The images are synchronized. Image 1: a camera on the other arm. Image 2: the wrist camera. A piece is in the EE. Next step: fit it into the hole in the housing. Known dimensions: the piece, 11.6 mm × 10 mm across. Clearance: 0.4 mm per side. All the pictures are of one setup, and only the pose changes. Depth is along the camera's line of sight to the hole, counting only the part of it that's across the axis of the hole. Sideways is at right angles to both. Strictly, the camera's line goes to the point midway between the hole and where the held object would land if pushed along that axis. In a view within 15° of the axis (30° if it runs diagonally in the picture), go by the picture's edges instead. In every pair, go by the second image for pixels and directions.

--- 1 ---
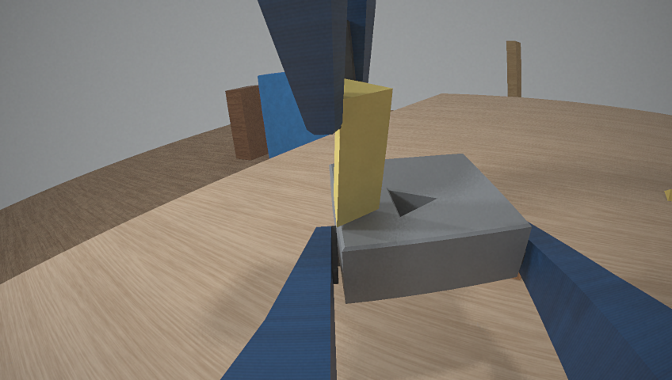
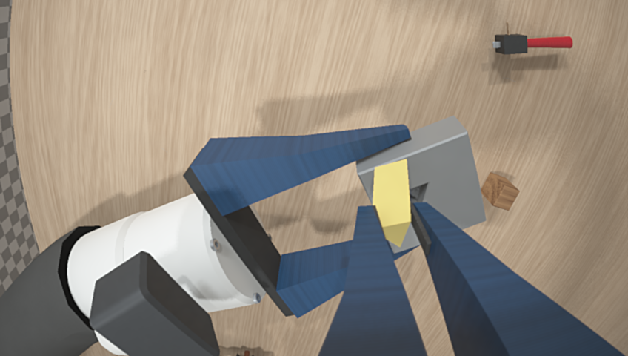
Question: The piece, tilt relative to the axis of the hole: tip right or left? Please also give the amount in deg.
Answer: right, 9 deg
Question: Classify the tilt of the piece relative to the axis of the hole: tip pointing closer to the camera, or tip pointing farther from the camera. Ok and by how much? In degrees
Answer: closer, 5 deg
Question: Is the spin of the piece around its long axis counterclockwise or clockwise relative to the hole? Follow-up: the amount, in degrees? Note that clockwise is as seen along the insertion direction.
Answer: clockwise, 1 deg
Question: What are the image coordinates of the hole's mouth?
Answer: [414, 196]
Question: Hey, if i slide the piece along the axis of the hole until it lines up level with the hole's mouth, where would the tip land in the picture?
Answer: [392, 168]

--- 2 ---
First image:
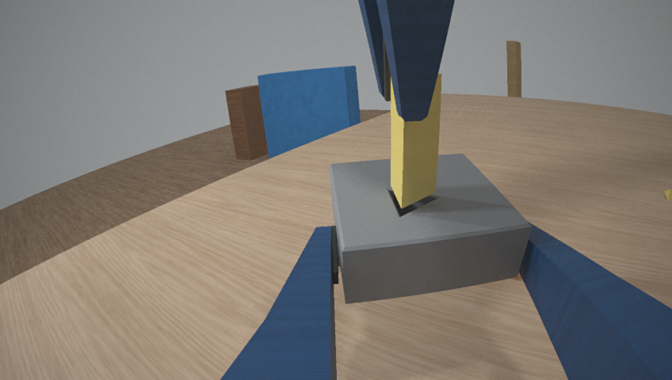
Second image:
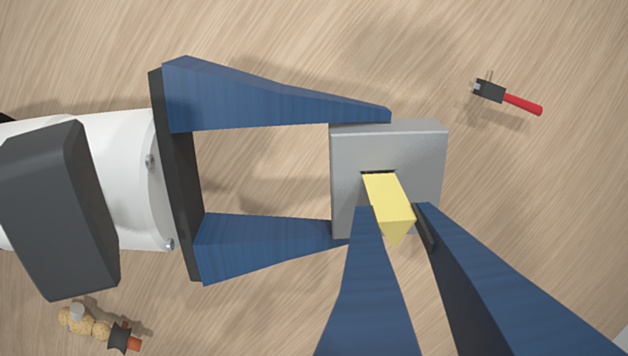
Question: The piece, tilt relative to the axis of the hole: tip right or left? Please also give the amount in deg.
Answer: 0 deg
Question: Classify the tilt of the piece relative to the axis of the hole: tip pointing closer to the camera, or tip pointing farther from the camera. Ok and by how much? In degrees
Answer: 0 deg
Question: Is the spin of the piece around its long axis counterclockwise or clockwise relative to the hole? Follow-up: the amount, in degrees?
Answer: 0 deg
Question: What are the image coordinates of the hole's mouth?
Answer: [377, 180]
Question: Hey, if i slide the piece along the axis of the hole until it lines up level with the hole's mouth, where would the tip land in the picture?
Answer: [377, 180]

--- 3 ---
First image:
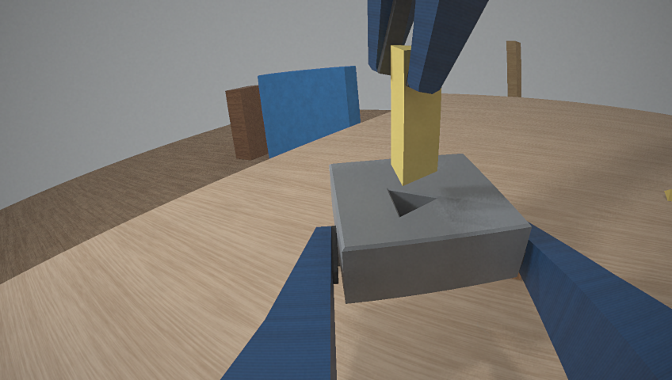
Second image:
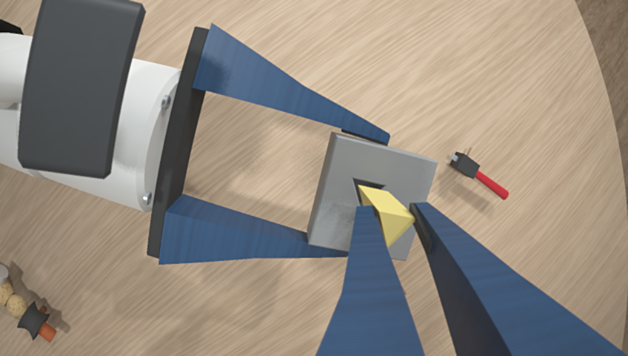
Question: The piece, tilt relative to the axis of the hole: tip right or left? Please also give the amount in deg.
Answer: 0 deg
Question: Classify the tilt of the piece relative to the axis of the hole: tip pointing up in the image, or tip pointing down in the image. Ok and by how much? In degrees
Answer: 0 deg
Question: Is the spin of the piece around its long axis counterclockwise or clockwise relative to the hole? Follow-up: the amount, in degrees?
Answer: 0 deg
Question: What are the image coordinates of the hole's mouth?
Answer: [366, 191]
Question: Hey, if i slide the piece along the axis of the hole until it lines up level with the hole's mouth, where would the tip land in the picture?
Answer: [366, 192]

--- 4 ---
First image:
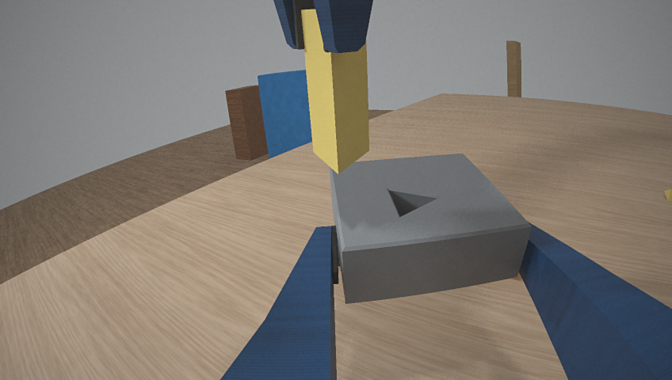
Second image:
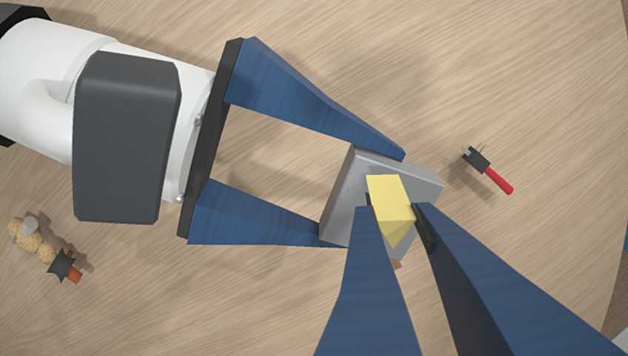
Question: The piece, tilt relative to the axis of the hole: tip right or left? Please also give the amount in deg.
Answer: right, 2 deg
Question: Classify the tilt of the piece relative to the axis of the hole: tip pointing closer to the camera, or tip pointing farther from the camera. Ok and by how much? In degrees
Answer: farther, 1 deg
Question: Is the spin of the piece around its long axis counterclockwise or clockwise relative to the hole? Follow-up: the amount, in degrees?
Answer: counterclockwise, 22 deg
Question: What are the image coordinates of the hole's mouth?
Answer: [375, 204]
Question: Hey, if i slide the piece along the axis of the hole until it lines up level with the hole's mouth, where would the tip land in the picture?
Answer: [375, 165]

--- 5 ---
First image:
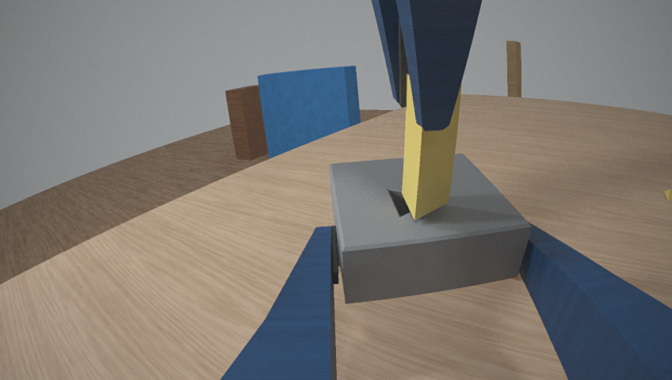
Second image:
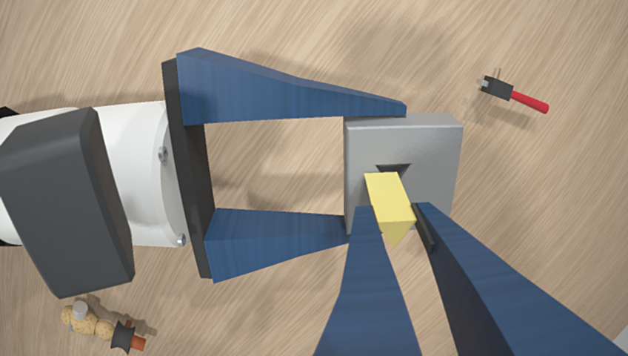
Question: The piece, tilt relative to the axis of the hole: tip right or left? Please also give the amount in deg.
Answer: right, 2 deg
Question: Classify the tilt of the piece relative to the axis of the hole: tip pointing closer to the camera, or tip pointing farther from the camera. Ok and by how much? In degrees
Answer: 0 deg
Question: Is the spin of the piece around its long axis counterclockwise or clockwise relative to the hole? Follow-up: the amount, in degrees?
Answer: 0 deg
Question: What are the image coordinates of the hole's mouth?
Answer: [392, 174]
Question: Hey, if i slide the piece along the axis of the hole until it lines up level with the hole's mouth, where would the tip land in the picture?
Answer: [379, 179]
